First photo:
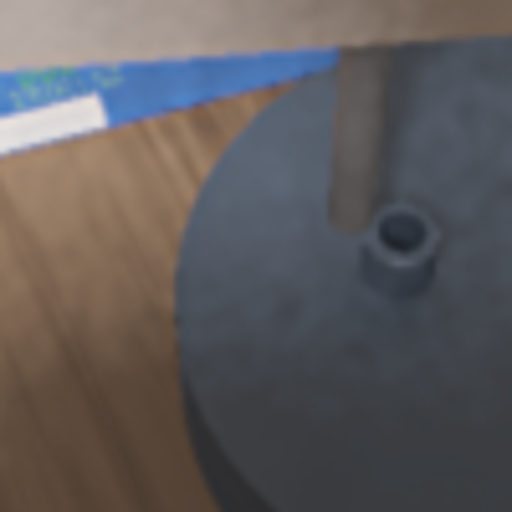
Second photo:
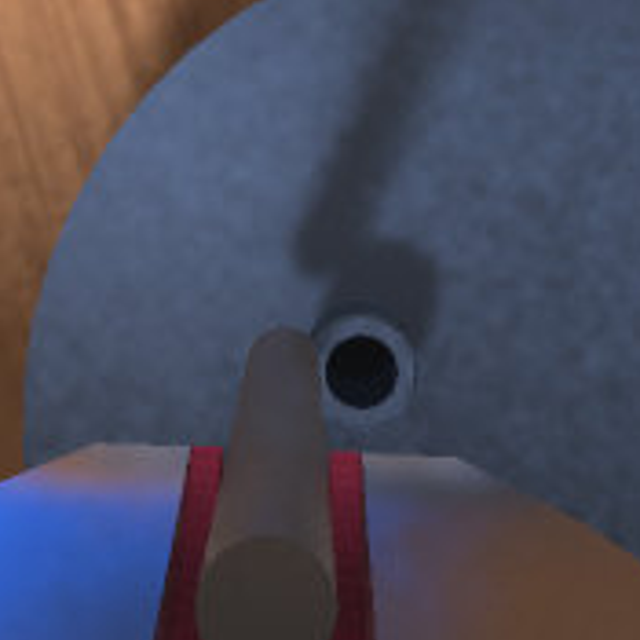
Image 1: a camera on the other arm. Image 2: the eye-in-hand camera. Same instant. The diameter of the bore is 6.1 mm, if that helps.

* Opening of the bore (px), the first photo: (402, 232)
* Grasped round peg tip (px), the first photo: (350, 214)
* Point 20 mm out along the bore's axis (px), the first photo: (415, 137)
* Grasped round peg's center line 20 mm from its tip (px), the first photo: (359, 117)
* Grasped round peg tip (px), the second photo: (283, 363)
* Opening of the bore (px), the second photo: (361, 372)
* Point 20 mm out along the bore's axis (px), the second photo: (370, 412)
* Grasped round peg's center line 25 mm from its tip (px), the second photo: (279, 415)
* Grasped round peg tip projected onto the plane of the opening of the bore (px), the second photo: (283, 357)
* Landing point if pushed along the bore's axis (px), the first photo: (349, 229)

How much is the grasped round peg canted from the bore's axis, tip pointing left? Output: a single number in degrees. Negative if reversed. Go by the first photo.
0

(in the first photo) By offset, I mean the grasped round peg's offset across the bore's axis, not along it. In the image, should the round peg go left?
No

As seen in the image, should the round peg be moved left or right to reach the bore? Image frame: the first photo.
Right
